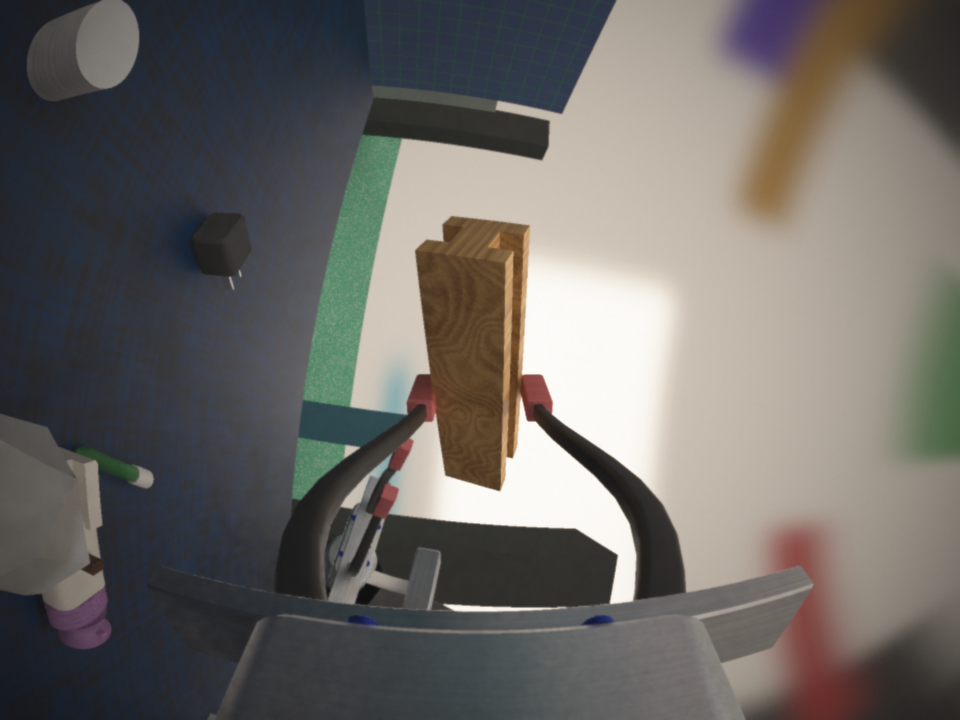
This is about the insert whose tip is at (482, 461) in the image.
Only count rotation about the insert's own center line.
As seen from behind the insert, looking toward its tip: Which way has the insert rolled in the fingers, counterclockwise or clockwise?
Clockwise
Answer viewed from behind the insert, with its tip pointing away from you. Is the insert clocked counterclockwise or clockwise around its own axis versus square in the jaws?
Clockwise
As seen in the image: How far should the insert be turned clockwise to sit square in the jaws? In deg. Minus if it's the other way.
-20
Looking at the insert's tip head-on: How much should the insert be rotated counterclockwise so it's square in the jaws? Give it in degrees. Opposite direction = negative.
-20
